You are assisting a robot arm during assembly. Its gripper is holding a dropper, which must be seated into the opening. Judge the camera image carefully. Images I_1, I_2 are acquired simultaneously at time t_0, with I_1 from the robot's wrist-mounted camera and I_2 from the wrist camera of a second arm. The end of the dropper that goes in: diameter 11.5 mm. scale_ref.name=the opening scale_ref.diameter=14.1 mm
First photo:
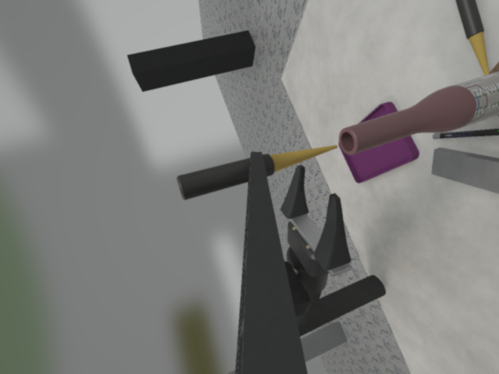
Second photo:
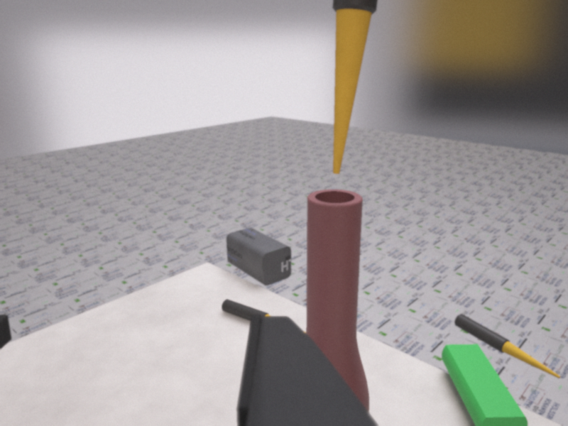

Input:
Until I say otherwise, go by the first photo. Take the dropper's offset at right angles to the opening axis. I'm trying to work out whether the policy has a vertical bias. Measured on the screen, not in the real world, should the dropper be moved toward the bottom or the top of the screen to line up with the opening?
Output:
Top

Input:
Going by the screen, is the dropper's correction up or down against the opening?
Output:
The correction is up on the screen.

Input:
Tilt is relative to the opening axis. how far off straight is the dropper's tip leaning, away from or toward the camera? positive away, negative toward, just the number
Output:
+8°

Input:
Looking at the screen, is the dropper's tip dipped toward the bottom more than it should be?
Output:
Yes

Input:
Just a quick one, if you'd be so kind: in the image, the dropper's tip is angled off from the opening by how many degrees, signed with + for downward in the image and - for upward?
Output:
+2°
